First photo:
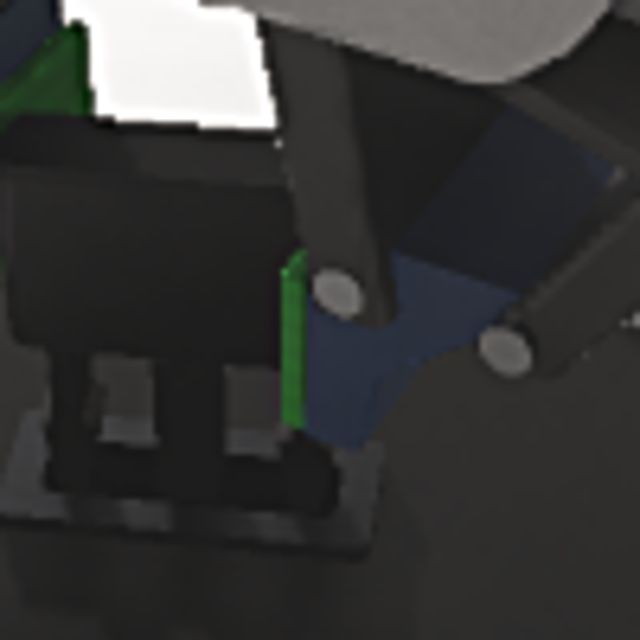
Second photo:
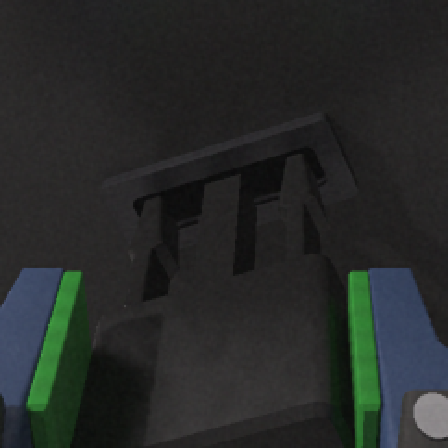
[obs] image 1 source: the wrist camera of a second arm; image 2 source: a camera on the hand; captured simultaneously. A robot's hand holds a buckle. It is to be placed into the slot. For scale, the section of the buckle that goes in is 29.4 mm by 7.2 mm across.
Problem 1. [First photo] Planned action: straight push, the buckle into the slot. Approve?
Yes. It's lined up and straight, so guide it straight in.
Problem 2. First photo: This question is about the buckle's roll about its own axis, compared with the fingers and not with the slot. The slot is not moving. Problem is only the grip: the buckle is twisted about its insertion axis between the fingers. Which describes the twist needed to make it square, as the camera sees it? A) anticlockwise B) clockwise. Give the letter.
B
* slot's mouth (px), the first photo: [191, 477]
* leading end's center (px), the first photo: [193, 478]
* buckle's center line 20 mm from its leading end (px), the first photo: [187, 326]
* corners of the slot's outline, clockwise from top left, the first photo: [53, 436], [344, 464], [334, 519], [37, 490]
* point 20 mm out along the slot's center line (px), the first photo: [185, 325]
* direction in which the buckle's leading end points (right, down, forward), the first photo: [0.03, 0.65, 0.76]
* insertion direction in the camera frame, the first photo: [0.03, 0.65, 0.76]
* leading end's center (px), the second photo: [231, 194]
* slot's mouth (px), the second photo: [229, 192]
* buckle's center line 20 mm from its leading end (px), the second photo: [221, 309]
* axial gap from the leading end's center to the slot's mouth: 0 mm
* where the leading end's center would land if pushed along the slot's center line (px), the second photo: [231, 193]
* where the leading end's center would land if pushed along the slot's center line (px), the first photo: [193, 479]
